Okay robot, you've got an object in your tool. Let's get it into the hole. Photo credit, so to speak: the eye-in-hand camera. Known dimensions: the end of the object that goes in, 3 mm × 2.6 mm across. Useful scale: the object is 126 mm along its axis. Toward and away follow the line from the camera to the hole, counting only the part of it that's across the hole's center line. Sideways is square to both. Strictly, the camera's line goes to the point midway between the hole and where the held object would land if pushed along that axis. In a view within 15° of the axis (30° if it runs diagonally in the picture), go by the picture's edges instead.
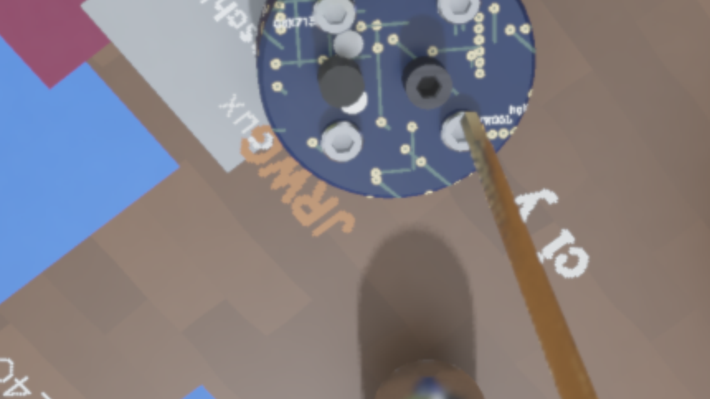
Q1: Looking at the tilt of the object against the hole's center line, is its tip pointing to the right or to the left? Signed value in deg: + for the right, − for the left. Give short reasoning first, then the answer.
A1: Tip at x=470, y=120
50 mm back along its center line: x=547, y=318
If it were straight, that would be at x=579, y=303
The difference has a component of 35.2 px to the left
At about 10.62 px/mm, that's 35.2 / 10.62 = 3.3 mm
Its back end leans asin(3.3 / 50) = 4° that way, so its tip points to the right
Answer: 4
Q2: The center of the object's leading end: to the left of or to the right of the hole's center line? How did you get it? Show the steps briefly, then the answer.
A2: Tip at x=470, y=120, hole at x=429, y=87
Gap along the axis ≈ 18.6 mm
Pushed straight in, it lands at x=444, y=78
Its miss has a component of 17.9 px to the right
Scale that way ≈ 6.63 px/mm
Offset = 17.9 / 6.63 = 2.7 mm
Answer: Right
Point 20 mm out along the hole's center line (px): x=454, y=134
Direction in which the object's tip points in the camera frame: [-0.02, -0.32, 0.95]
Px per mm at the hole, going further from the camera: 6.2
